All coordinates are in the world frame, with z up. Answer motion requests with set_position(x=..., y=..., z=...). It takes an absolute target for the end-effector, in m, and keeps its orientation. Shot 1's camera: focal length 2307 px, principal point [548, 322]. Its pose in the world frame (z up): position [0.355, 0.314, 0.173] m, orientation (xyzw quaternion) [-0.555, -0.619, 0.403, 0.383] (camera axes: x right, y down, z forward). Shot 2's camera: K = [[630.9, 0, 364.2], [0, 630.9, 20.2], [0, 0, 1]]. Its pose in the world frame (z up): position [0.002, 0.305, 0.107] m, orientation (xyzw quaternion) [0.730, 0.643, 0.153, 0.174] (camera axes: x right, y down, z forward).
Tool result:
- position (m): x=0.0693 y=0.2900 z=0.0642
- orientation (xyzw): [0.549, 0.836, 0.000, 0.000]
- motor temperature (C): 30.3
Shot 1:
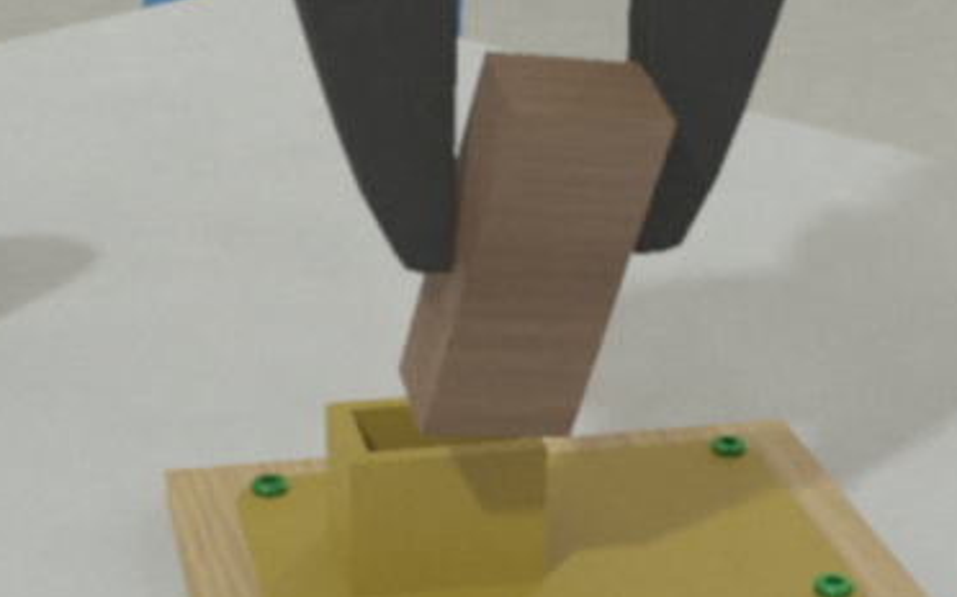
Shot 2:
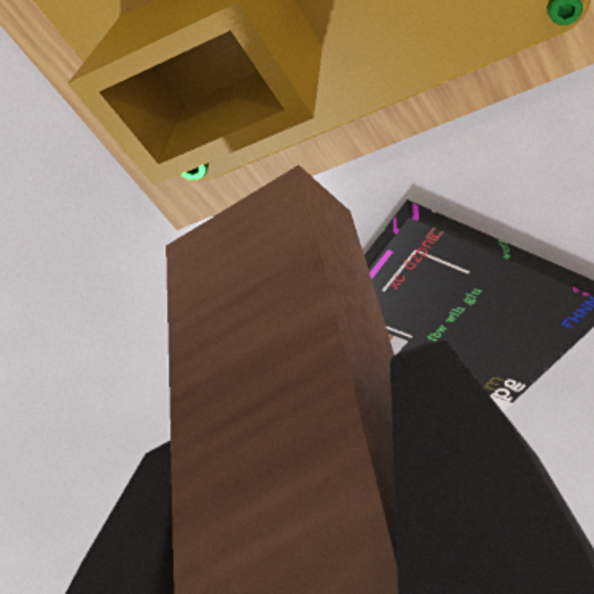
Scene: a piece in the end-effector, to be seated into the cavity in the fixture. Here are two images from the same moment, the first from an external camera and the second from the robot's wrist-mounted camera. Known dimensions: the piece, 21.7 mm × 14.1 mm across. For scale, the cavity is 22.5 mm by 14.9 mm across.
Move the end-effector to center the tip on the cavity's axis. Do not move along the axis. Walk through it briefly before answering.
Now at x=0.0693 y=0.2900 z=0.0642
Move by x=-0.0152 y=-0.0088 z=0.0000
x: 0.0693 - 0.0152 = 0.0541
y: 0.2900 - 0.0088 = 0.2812
z: 0.0642 + 0.0000 = 0.0642
Answer: set_position(x=0.0541, y=0.2812, z=0.0642)
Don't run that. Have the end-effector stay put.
set_position(x=0.0693, y=0.2900, z=0.0642)
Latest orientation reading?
[0.549, 0.836, 0.000, 0.000]
